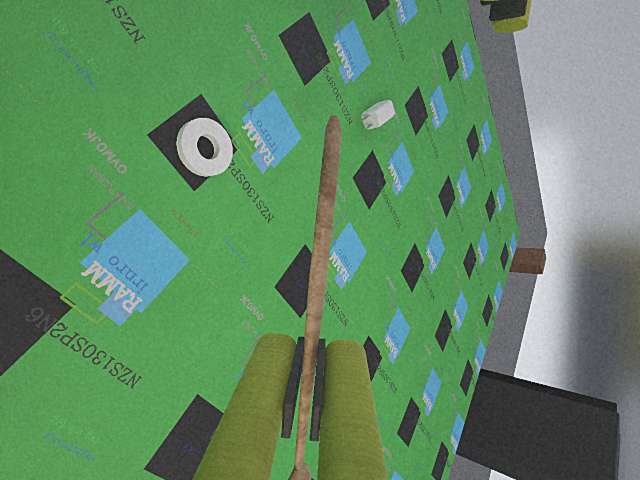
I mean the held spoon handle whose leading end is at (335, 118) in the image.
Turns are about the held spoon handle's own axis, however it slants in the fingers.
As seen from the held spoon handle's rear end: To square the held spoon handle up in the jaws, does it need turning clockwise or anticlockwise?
clockwise
